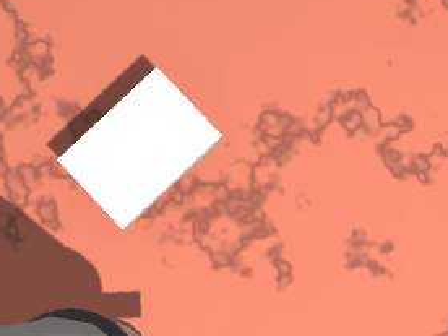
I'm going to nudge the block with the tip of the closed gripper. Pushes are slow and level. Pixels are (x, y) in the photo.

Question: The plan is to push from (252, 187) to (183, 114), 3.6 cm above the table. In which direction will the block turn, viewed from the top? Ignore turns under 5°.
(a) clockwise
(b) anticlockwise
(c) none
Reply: b
